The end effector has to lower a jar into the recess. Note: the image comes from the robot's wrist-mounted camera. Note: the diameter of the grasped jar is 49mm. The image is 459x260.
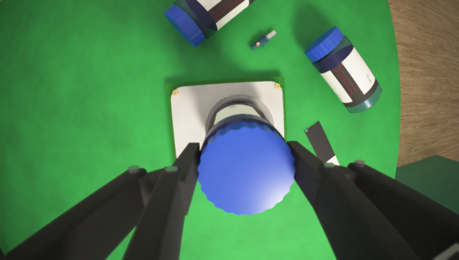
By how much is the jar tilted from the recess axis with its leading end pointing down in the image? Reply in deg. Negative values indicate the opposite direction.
-6
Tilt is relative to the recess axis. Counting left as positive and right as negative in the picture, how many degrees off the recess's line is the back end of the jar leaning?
3°
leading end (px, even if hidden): (237, 130)
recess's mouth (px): (240, 129)
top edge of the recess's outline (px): (240, 100)
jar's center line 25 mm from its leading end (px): (239, 138)
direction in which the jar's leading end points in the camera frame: [0.00, -0.22, 0.98]
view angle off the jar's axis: 15°
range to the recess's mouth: 18.1 cm
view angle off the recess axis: 11°
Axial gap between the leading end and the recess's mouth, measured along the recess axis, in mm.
Hard to tell from nearly end-on: probably 0 to 19 mm. A look from the side would help.
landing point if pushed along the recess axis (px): (237, 130)
